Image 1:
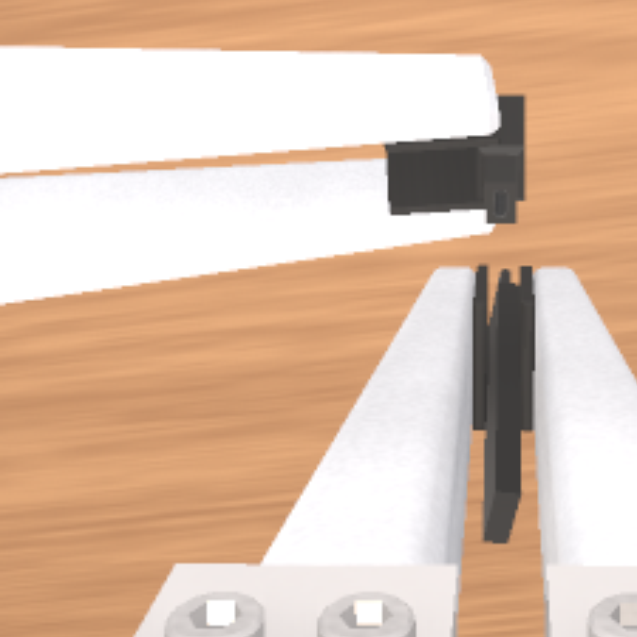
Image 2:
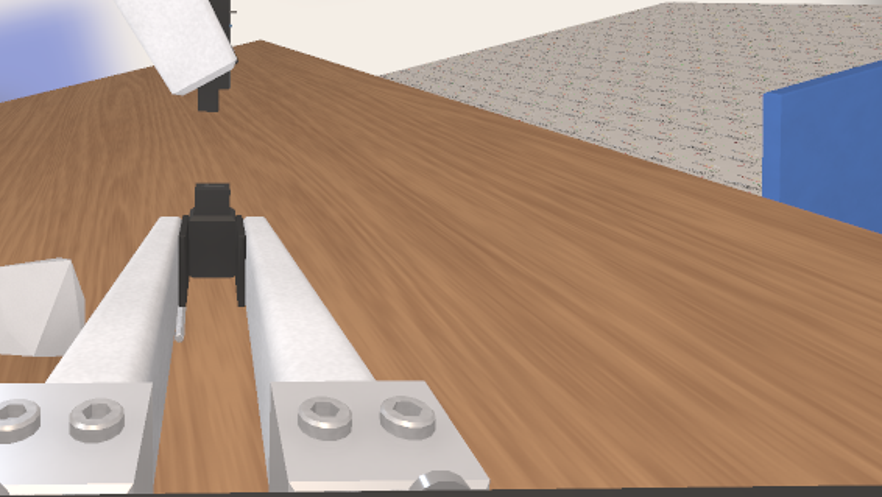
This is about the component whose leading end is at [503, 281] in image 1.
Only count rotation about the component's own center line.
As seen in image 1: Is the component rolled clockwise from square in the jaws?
yes
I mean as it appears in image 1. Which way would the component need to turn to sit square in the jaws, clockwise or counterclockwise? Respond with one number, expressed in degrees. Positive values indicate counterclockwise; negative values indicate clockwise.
9
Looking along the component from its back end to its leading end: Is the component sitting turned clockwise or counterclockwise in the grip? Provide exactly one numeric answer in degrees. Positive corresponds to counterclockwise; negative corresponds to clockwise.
-9
